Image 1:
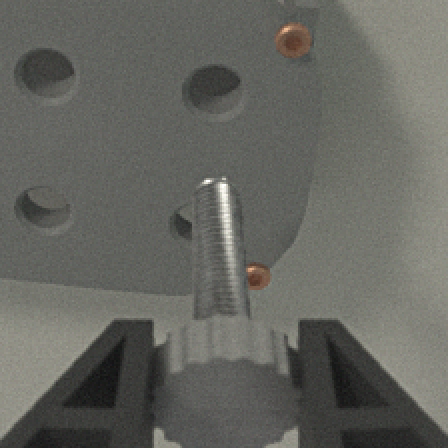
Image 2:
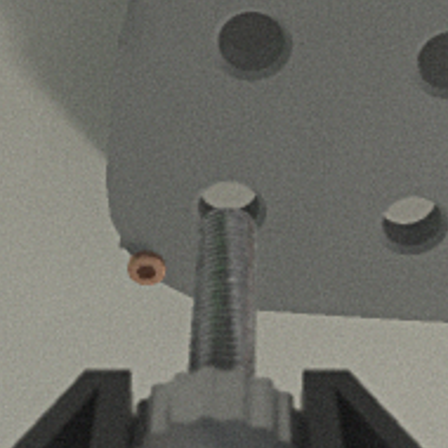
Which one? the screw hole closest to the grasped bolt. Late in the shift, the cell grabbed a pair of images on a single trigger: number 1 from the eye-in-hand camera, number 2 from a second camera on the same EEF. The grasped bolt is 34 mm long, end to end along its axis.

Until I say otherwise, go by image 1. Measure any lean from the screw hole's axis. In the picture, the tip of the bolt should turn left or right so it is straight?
right
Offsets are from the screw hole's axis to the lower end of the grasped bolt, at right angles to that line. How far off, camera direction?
7 mm too far from the camera.
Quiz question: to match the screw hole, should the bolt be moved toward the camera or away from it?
Toward it
